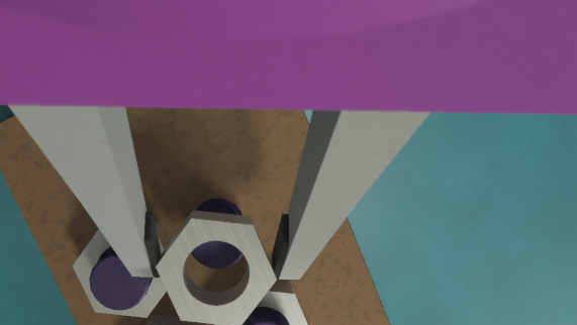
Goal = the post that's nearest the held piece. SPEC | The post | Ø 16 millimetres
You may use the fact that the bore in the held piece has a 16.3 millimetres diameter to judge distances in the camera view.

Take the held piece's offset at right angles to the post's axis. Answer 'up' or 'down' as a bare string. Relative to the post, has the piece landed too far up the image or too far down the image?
down
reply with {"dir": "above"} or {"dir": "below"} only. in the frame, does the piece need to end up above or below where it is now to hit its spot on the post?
{"dir": "above"}
